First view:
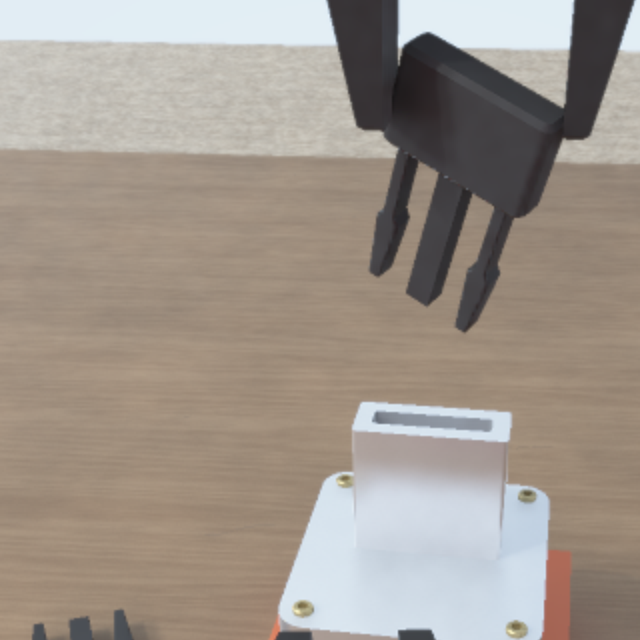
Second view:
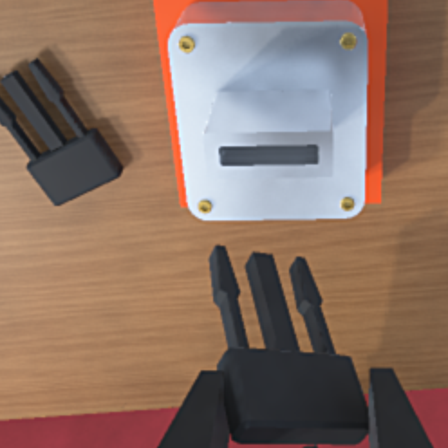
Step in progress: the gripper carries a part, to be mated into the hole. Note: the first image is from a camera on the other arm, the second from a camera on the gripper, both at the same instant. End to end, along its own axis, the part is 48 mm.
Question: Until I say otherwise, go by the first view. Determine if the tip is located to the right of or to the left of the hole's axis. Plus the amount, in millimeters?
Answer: Left, 2.7 mm

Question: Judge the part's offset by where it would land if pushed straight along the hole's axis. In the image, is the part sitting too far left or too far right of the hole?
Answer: Left

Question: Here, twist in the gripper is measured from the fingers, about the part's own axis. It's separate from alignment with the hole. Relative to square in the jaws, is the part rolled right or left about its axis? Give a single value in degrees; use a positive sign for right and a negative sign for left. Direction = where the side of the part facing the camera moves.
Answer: -27

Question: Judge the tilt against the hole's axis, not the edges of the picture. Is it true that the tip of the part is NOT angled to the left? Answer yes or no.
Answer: no

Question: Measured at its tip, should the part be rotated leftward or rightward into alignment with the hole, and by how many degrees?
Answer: Rightward, 12°

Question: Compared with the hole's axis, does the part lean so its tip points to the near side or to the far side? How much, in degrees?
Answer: Far side, 19°

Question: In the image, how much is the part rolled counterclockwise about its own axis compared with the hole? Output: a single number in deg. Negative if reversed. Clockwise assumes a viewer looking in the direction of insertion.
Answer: -25

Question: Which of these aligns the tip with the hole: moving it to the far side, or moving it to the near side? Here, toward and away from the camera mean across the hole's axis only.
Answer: Far side
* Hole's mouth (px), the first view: (432, 421)
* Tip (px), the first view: (422, 295)
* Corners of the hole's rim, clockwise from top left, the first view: (375, 410), (493, 419), (491, 432), (371, 423)
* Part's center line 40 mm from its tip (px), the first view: (475, 117)
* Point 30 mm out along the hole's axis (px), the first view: (436, 292)
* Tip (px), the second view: (258, 258)
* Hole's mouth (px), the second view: (269, 155)
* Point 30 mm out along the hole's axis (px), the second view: (263, 209)
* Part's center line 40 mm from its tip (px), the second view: (297, 403)
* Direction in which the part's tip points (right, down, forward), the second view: [-0.24, -0.76, 0.61]
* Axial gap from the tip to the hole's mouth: 33.8 mm
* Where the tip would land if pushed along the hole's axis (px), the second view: (265, 192)
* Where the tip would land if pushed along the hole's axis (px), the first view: (419, 445)

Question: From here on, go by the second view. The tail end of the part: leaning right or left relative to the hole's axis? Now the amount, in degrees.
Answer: Right, 16°

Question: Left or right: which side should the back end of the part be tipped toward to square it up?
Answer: Left
